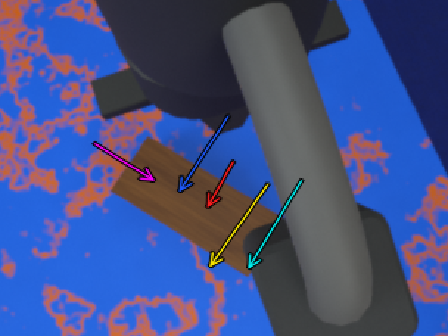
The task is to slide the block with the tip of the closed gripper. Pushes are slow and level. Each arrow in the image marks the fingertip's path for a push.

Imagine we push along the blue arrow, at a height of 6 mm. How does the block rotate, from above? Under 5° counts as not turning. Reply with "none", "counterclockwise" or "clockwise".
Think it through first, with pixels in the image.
The push goes from [228, 116] to [180, 190].
In the image, it goes mostly down.
The center of mass is at [198, 207].
The push's line passes left of the center of mass.
Pushing down, left of the center of mass, turns it counterclockwise.
Answer: counterclockwise
